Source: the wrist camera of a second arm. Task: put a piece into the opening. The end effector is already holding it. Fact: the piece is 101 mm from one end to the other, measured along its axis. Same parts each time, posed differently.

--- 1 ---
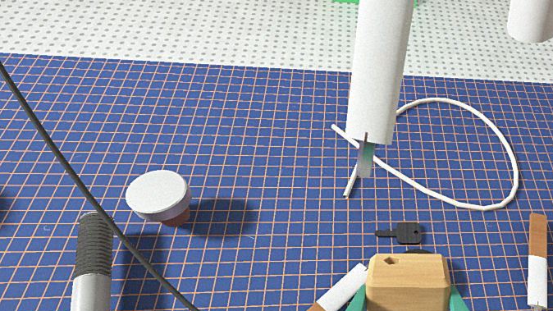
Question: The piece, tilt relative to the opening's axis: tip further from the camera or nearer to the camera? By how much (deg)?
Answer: Further, 1 deg

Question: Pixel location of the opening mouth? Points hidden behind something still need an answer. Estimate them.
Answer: [392, 260]

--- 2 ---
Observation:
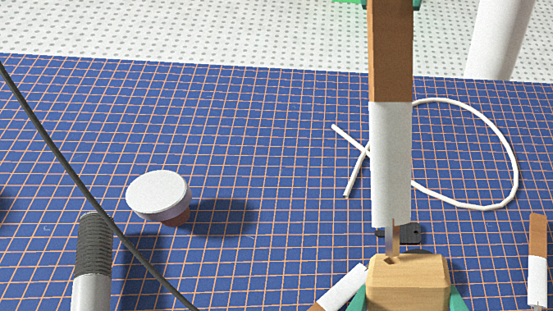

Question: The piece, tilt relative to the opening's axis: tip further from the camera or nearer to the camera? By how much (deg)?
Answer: Nearer, 5 deg

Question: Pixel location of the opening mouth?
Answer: [392, 260]

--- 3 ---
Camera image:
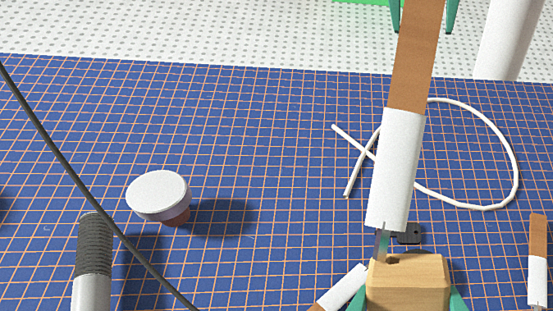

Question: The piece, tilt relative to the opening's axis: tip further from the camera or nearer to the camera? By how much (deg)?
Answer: Nearer, 15 deg

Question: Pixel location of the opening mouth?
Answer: [392, 260]

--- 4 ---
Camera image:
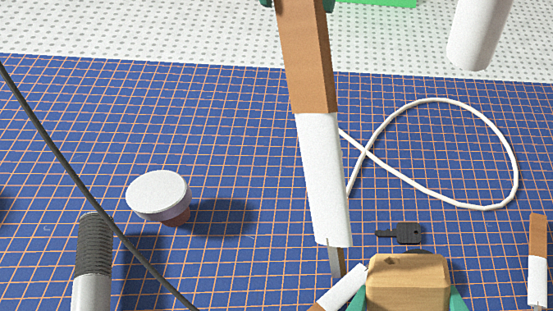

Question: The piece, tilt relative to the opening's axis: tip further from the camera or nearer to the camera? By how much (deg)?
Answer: Nearer, 4 deg

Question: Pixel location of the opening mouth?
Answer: [392, 260]

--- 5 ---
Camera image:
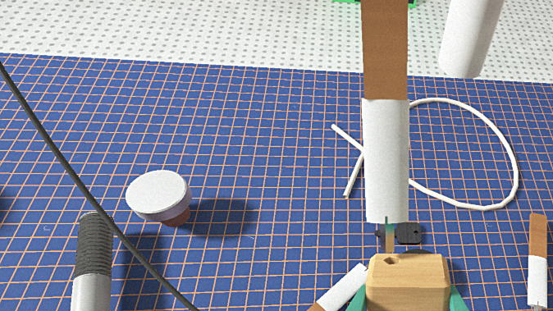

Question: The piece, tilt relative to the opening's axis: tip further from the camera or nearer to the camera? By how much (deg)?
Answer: 0 deg

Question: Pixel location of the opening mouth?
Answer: [392, 260]

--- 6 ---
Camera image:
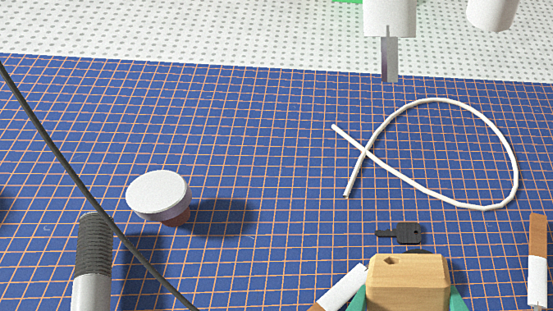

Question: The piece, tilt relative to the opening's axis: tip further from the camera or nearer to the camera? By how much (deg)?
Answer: 0 deg

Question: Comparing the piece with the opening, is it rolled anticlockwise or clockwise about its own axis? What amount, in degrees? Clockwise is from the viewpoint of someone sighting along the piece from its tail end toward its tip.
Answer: 0 deg

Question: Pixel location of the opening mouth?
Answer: [392, 260]

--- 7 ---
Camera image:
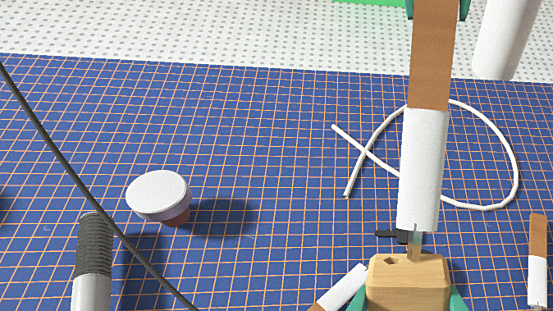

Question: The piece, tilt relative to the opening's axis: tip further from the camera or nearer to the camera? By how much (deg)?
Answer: Nearer, 6 deg

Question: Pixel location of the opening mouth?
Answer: [392, 260]
